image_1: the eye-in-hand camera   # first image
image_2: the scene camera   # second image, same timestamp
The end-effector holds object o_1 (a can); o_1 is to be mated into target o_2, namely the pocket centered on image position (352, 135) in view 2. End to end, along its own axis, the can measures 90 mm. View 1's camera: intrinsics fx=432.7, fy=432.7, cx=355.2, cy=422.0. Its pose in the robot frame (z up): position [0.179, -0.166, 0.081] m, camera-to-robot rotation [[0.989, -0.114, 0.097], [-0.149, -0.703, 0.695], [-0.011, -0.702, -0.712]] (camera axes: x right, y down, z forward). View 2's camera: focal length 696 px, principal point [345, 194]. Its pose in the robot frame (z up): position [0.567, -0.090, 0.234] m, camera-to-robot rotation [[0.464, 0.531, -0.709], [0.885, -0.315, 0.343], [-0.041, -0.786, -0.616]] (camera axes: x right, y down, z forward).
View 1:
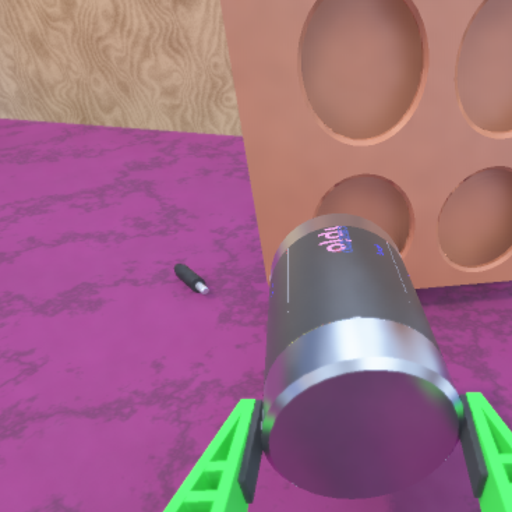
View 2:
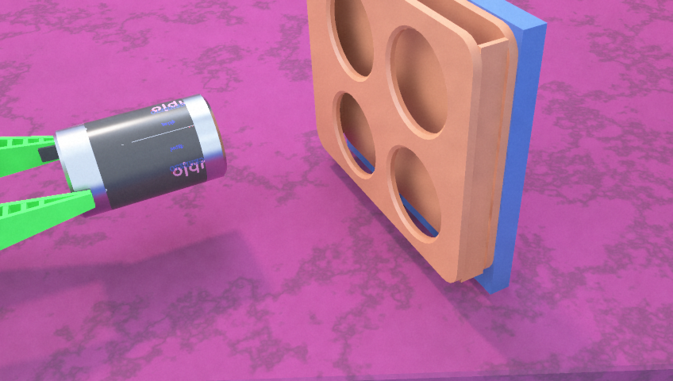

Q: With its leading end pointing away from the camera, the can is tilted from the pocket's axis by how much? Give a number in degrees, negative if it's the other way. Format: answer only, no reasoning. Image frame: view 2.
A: -2.0

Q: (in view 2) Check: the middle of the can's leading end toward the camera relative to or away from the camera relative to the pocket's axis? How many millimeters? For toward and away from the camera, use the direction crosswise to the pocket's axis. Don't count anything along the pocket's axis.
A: Away, 11.6 mm

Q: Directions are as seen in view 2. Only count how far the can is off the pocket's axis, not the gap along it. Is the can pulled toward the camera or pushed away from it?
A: pushed
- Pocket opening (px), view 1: [363, 232]
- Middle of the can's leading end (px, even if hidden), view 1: [337, 280]
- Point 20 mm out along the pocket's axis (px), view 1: [369, 246]
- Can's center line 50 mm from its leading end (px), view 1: [349, 353]
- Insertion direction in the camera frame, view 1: [-0.15, -0.70, 0.70]
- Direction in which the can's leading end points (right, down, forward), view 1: [-0.11, -0.71, 0.70]
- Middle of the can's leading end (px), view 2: [213, 134]
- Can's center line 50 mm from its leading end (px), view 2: [134, 156]
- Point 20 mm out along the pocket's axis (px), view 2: [326, 144]
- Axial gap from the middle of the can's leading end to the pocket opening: 86.1 mm
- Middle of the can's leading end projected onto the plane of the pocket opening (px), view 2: [334, 98]
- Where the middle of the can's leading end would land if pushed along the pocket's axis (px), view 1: [318, 206]
